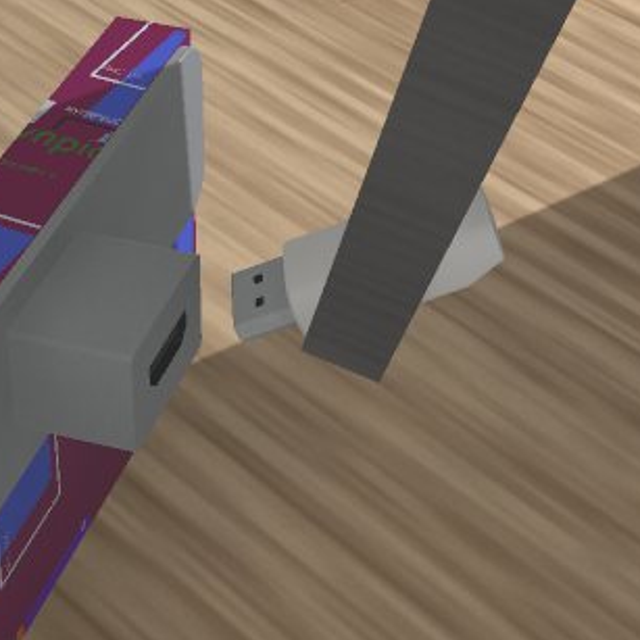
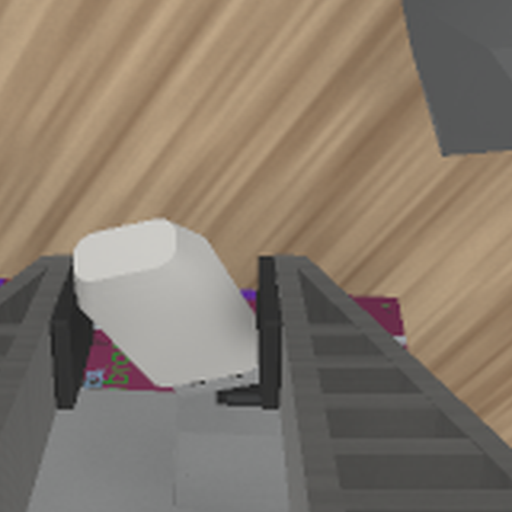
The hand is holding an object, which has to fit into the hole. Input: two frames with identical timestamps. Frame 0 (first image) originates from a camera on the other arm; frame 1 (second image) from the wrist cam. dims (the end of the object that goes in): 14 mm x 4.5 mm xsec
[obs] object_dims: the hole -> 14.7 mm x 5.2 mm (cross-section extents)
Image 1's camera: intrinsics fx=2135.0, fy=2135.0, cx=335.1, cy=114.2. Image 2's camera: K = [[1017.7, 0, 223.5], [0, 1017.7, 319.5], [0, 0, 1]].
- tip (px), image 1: [237, 311]
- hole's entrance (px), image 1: [168, 351]
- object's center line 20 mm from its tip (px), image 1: [365, 266]
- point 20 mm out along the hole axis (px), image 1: [298, 378]
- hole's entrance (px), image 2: [261, 395]
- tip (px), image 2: [224, 376]
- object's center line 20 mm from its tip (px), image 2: [179, 320]
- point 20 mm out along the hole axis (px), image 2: [272, 301]
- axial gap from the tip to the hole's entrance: 8.4 mm
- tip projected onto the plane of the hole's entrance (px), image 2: [220, 414]
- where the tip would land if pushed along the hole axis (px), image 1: [183, 300]

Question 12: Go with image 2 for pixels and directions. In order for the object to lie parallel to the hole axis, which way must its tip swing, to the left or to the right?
left

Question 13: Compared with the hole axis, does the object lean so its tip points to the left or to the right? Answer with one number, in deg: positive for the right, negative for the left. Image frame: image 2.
+19

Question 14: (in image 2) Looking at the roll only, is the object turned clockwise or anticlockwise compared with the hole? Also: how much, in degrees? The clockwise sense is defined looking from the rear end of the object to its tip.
0°

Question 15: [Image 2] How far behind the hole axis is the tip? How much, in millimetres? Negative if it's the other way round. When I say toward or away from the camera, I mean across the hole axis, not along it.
-5.1

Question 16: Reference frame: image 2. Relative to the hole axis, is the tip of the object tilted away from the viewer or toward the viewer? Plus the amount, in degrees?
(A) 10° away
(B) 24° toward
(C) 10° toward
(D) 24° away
D

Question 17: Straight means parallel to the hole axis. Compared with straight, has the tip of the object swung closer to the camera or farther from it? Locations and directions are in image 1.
closer
